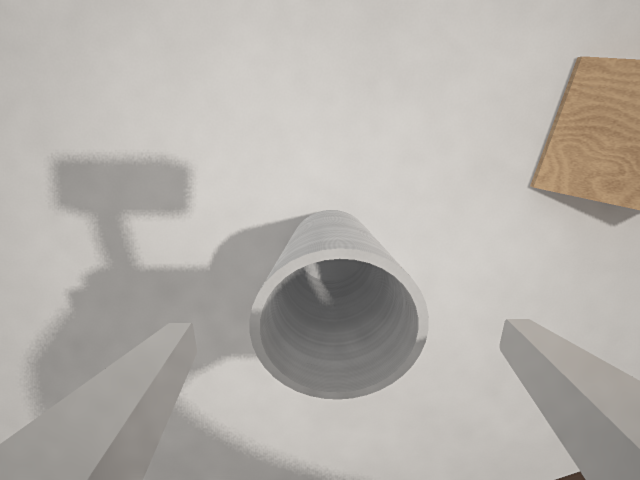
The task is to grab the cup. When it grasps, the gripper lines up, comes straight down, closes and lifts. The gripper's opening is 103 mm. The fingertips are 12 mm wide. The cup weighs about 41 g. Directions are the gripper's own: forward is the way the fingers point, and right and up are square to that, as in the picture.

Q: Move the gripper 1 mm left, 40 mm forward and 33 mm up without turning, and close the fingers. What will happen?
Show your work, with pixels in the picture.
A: Open fingertips: (214, 208) and (466, 206)
Their height above the table: 37 mm
Way in: clear.
The fingers overlap it by 37 mm from their tips.
They meet a corner or a slope.
That's too steep for friction to hold.
Answer: It slips out as the fingers close.

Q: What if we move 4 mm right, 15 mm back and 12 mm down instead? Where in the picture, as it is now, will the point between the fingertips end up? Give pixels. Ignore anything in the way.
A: (365, 395)

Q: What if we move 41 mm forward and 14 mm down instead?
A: (340, 306)

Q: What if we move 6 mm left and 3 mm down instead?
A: (329, 343)

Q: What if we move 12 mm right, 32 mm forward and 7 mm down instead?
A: (369, 301)

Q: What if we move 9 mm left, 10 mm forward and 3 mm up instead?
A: (321, 310)

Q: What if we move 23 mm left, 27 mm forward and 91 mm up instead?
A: (275, 38)

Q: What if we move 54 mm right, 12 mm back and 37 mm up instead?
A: (556, 245)

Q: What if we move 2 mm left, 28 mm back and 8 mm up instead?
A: (352, 375)
